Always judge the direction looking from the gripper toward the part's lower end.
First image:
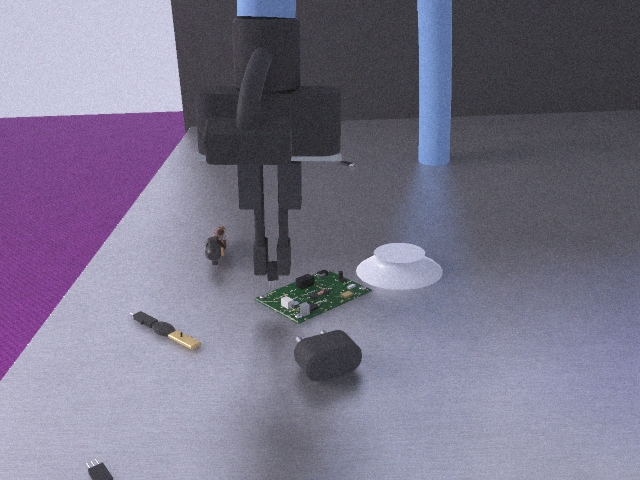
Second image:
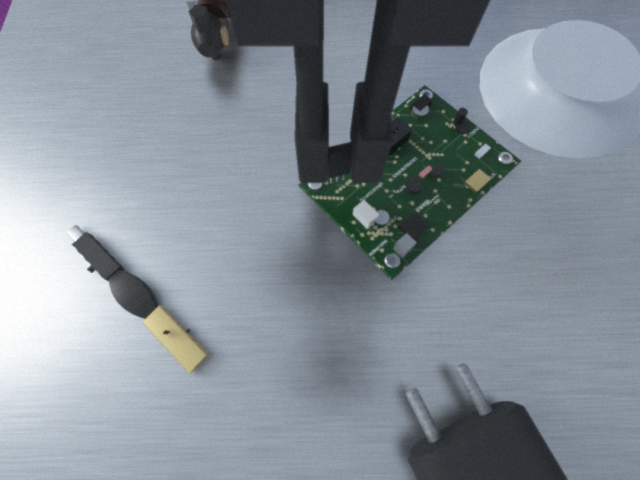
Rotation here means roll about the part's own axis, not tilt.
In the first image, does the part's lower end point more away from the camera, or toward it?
away

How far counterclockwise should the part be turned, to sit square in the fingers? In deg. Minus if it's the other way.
-15

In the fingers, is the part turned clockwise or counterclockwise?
counterclockwise
